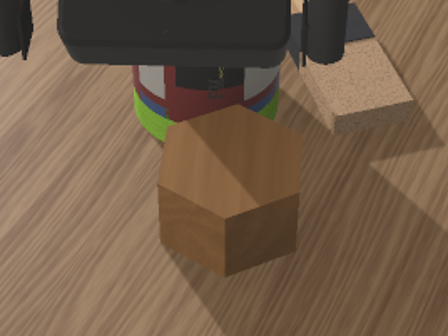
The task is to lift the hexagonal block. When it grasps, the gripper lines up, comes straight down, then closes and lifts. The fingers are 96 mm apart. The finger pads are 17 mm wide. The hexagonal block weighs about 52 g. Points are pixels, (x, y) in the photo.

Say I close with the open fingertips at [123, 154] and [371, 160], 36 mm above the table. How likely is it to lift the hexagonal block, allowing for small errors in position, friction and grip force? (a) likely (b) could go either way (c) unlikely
b
